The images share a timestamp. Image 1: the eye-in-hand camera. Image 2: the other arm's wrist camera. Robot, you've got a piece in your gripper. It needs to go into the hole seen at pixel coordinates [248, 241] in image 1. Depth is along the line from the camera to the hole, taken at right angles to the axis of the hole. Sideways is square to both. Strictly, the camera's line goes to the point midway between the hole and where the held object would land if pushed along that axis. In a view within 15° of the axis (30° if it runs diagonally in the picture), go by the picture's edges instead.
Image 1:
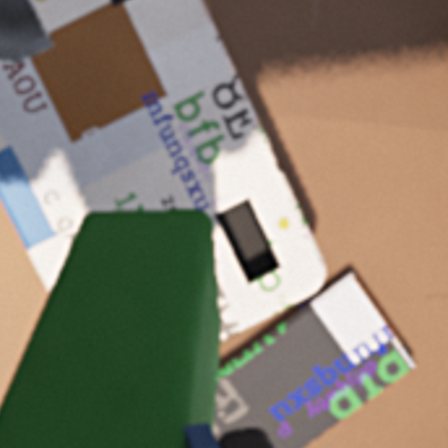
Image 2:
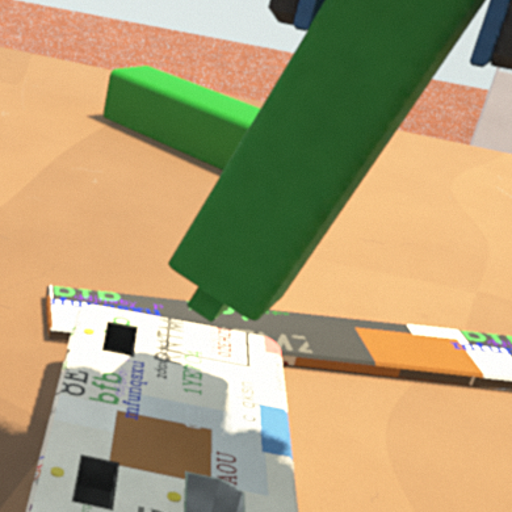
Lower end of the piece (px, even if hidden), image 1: (155, 258)
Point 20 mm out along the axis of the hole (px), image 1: (289, 296)
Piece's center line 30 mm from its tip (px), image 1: (121, 399)
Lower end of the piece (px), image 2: (209, 305)
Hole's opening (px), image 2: (120, 338)
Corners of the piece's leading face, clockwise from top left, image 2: (186, 306), (208, 289), (232, 305), (211, 322)
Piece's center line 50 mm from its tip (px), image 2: (391, 23)
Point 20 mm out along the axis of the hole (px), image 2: (141, 236)
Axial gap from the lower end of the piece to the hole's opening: 14 mm
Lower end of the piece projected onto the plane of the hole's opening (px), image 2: (191, 379)
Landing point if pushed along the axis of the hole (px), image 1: (139, 222)
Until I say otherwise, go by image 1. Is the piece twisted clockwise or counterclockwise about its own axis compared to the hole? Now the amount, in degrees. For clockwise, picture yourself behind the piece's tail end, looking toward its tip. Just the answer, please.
Clockwise, 20°
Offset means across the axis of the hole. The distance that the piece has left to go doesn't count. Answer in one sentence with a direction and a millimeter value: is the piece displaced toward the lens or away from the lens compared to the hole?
It is displaced 11 mm toward the lens.
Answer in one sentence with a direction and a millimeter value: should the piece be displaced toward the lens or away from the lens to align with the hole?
It should be displaced 11 mm away from the lens.
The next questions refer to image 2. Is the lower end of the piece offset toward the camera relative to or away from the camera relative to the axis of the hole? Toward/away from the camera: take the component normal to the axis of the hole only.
Toward
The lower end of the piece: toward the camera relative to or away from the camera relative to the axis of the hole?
Toward
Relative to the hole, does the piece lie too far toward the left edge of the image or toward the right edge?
It lies too far toward the right edge.
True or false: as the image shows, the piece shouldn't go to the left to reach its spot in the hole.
False
